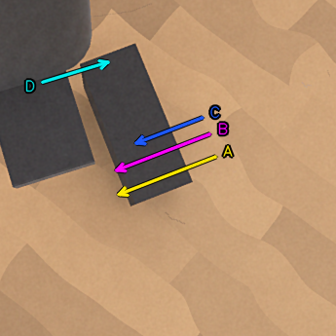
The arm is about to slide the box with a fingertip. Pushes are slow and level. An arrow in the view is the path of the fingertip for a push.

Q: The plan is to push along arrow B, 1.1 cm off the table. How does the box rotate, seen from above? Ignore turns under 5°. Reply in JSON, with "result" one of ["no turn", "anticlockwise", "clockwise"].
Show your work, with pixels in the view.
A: The push goes from (209, 134) to (116, 170).
In the view, it goes mostly left.
The center of mass is at (132, 130).
The push's line passes below the center of mass.
Pushing left, below the center of mass, turns it clockwise.
Answer: {"result": "clockwise"}
